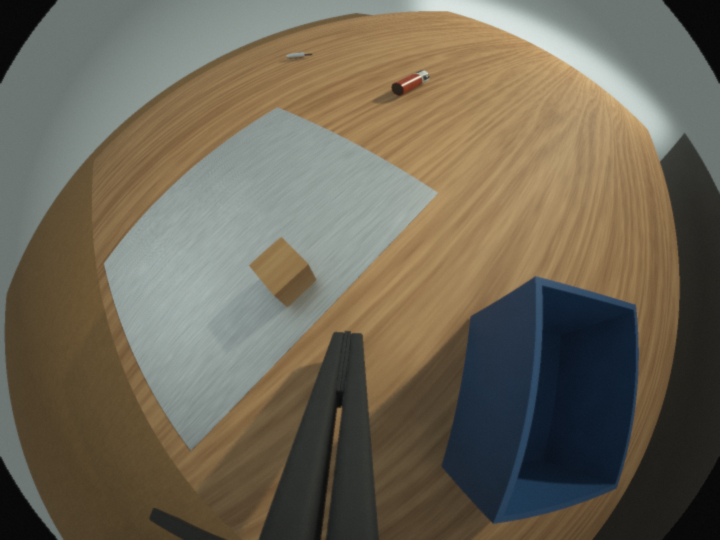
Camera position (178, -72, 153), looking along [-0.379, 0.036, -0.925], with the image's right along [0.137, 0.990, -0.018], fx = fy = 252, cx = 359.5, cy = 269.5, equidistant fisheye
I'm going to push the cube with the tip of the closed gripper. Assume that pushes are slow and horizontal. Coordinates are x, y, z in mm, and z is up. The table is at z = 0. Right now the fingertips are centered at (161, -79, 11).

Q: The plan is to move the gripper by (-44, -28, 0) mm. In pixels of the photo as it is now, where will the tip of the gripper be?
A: (294, 274)

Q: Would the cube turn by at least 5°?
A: Yes
